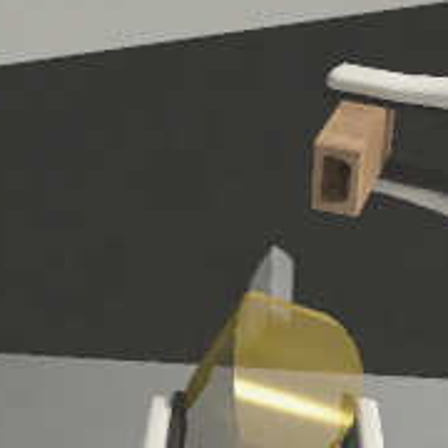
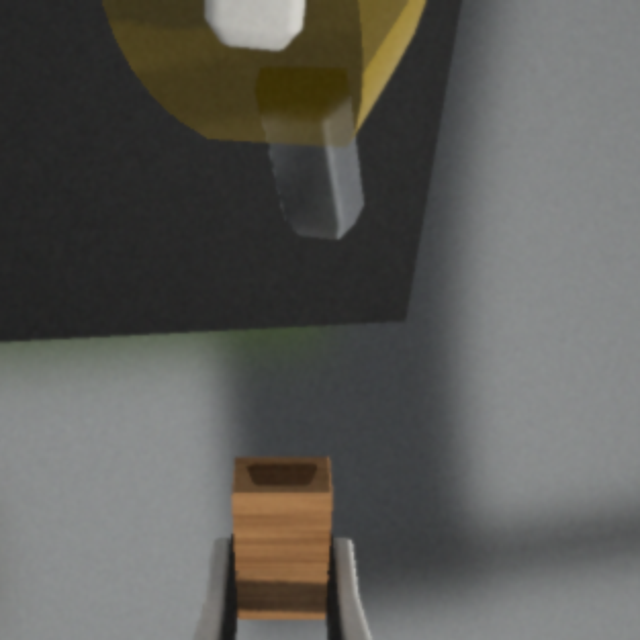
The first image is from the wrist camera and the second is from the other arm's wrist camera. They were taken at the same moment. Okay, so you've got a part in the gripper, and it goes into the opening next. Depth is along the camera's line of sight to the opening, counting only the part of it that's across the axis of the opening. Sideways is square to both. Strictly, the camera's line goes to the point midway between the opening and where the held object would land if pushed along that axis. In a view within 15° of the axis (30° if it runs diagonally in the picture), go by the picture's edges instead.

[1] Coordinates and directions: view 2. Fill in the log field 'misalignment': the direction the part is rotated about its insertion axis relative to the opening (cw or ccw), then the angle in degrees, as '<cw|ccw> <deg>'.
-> cw 26.0
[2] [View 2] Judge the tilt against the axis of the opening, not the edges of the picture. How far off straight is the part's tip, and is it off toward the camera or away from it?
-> 17.2°, away from the camera
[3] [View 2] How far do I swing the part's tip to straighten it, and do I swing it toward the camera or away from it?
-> 17.2°, toward the camera
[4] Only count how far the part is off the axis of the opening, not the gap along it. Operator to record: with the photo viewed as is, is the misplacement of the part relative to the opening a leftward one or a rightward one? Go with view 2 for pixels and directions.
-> Rightward
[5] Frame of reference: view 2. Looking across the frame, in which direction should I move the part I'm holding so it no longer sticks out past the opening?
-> To the left.
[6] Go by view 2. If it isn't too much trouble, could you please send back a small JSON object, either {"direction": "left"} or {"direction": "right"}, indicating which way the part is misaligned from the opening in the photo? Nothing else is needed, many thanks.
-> {"direction": "right"}
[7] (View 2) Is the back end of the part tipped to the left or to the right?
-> left
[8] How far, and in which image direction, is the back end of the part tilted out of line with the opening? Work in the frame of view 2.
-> 11.2° to the left
